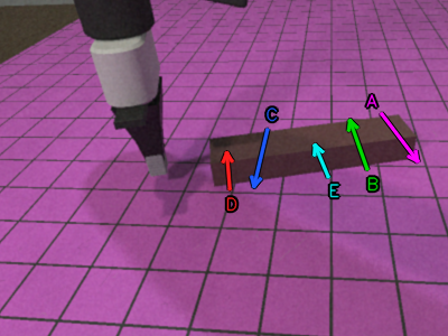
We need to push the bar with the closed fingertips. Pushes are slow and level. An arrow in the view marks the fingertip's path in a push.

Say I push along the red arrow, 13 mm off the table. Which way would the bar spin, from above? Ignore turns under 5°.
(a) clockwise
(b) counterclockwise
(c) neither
a
